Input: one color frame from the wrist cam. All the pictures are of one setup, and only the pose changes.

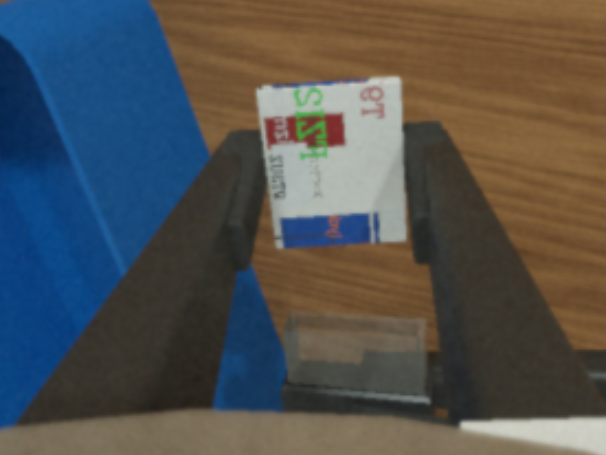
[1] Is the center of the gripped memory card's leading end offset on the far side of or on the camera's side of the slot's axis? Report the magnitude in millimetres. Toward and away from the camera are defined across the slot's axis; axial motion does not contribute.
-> camera's side, 6 mm
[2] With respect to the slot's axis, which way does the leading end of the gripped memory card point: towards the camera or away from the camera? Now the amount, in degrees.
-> away, 2.0°
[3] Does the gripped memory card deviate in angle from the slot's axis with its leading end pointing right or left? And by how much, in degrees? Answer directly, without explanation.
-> right, 0.5°
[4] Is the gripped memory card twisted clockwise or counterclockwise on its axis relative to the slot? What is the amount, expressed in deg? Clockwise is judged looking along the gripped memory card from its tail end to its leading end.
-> counterclockwise, 11.0°
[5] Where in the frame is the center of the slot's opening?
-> (354, 325)
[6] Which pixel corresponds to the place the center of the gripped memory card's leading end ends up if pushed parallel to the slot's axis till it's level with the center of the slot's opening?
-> (348, 345)

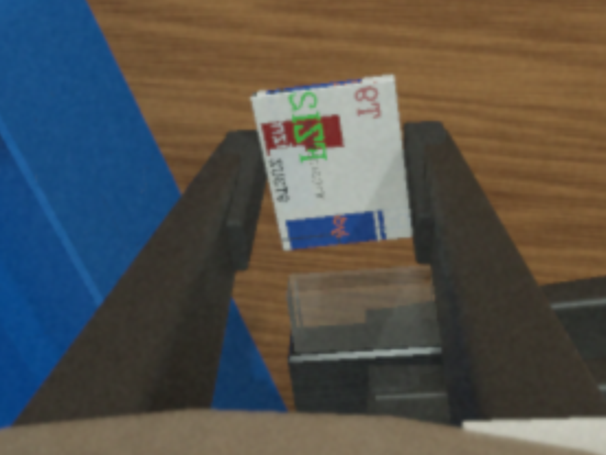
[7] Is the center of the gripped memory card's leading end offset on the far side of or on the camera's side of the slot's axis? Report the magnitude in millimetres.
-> far side, 1 mm
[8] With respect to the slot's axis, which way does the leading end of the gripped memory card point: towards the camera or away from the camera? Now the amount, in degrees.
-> away, 1.9°
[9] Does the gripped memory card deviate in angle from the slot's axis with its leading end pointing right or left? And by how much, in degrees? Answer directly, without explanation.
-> right, 2.6°
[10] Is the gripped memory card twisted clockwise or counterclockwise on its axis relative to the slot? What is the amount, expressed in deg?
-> 0.0°
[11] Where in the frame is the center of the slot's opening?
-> (362, 280)
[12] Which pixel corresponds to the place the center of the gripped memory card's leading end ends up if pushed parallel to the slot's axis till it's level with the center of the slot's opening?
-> (352, 279)

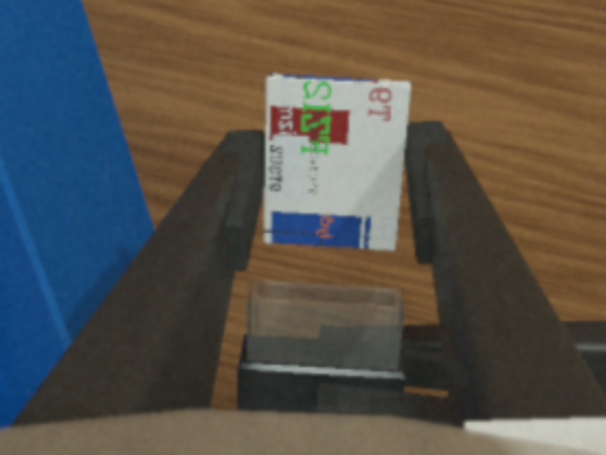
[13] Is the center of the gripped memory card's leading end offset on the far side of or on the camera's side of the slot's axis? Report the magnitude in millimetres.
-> far side, 2 mm
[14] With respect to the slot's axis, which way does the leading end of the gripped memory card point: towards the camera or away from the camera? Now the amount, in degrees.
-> towards, 2.0°
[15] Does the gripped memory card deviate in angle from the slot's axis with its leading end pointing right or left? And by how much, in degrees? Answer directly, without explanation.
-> right, 0.3°
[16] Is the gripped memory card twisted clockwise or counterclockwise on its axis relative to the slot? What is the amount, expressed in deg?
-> clockwise, 0.3°
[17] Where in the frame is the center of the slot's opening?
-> (326, 295)
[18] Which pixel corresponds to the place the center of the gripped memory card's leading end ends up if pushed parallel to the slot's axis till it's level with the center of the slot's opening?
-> (326, 288)

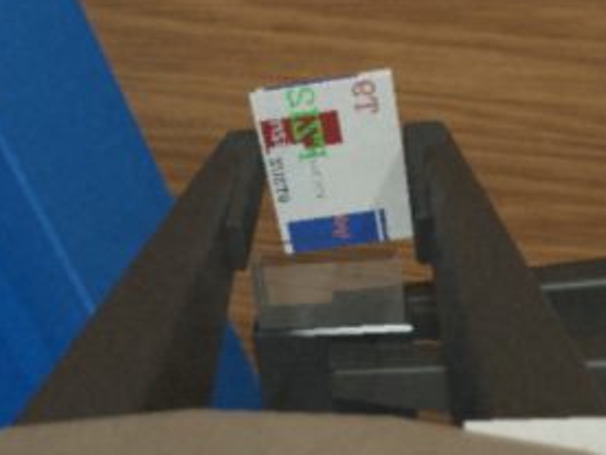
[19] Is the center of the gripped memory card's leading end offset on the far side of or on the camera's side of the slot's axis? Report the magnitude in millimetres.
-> camera's side, 6 mm
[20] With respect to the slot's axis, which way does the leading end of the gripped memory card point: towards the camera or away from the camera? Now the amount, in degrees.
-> towards, 0.8°
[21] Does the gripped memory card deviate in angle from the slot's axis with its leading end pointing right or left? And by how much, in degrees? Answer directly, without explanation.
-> right, 4.4°
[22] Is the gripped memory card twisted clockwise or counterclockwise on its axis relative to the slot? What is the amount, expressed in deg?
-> counterclockwise, 1.1°
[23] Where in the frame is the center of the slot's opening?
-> (325, 257)
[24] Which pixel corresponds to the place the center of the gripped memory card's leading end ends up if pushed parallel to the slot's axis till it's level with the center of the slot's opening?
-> (353, 270)

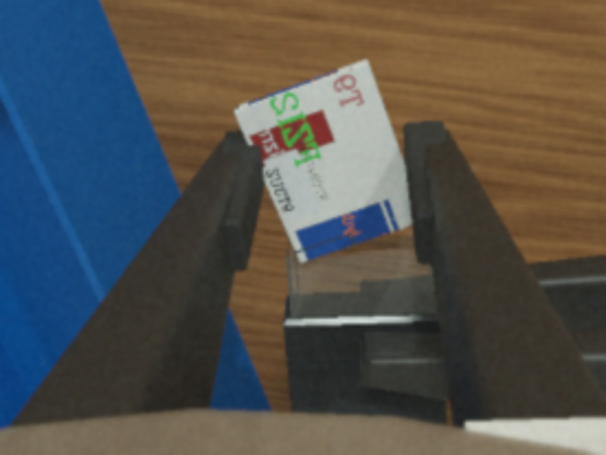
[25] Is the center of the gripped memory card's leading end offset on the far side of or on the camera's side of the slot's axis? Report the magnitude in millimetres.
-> camera's side, 4 mm
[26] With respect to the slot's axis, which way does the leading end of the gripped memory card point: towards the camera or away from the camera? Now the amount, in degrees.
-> towards, 1.2°
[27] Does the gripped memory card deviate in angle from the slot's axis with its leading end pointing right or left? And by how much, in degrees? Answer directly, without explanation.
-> right, 17.0°
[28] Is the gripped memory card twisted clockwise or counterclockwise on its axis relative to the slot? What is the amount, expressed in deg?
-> counterclockwise, 4.1°
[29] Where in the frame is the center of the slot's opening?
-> (362, 245)
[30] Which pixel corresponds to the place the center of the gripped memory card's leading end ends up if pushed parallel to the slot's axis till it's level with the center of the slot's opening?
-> (362, 257)

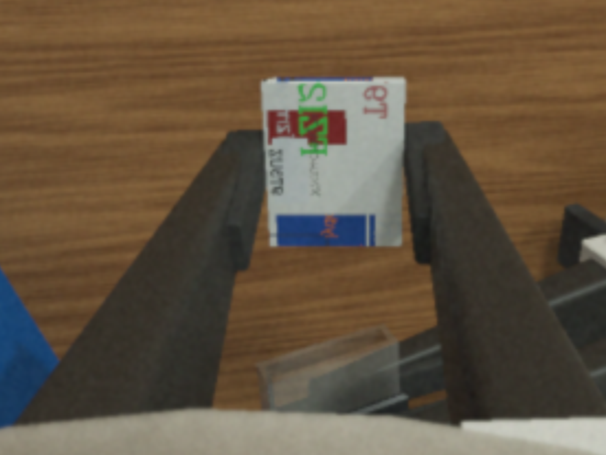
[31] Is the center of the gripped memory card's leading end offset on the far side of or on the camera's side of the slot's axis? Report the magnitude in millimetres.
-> camera's side, 5 mm
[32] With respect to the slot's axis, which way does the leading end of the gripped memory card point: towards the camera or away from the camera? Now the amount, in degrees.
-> towards, 0.7°
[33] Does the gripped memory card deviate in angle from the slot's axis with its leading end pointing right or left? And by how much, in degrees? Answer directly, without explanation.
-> left, 1.9°
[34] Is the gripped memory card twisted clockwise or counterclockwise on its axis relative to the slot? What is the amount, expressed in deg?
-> clockwise, 25.2°
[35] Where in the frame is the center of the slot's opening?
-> (328, 352)
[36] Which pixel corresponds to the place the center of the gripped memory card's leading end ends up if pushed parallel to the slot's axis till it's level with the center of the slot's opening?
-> (342, 367)
